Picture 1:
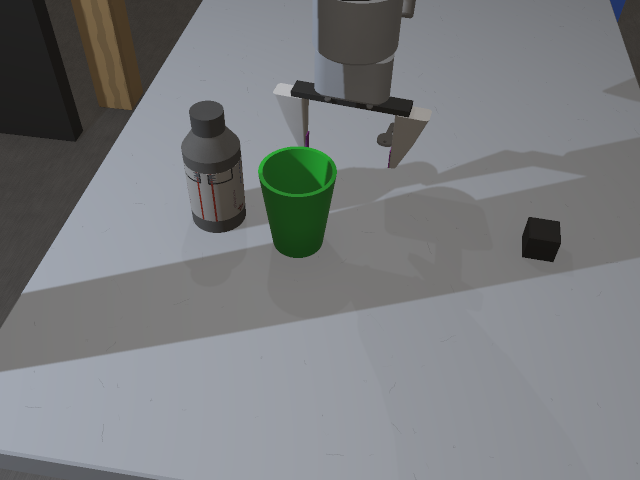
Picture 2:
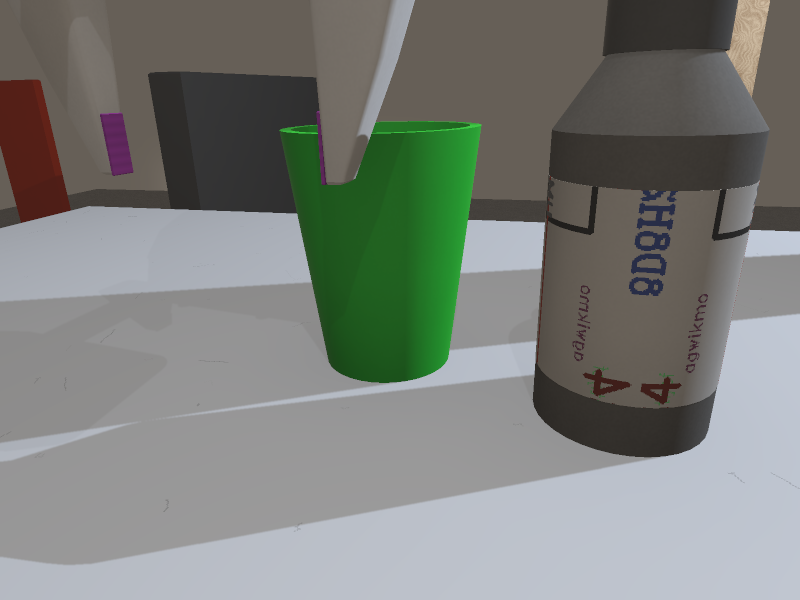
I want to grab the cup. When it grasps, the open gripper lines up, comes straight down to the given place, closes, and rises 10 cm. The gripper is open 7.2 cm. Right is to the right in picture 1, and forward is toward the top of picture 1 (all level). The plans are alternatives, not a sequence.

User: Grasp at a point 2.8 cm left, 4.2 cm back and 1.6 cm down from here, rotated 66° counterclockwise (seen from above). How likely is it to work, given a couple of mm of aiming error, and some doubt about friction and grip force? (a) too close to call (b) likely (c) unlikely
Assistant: a

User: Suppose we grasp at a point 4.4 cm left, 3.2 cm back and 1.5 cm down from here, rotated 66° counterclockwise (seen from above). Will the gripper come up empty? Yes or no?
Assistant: No

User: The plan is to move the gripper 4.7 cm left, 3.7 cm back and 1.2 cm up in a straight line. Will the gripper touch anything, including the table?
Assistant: Yes

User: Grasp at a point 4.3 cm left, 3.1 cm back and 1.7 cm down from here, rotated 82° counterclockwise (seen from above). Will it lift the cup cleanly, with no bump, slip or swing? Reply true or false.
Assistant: true

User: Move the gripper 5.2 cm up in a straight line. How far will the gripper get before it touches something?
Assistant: All the way

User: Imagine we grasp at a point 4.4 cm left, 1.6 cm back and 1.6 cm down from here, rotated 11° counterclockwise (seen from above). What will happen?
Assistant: A finger hits the bottle on the way in.

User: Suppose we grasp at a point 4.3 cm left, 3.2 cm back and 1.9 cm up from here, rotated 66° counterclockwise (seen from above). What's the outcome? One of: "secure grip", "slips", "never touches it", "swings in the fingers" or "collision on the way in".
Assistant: never touches it

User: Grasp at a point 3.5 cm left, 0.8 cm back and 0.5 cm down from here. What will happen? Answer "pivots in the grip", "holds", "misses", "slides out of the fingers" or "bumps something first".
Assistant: slides out of the fingers

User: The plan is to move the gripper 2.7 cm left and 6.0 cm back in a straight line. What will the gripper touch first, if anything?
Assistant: The cup

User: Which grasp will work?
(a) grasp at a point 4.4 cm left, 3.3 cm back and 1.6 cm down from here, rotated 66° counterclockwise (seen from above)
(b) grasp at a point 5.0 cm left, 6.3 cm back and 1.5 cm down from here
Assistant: (a)
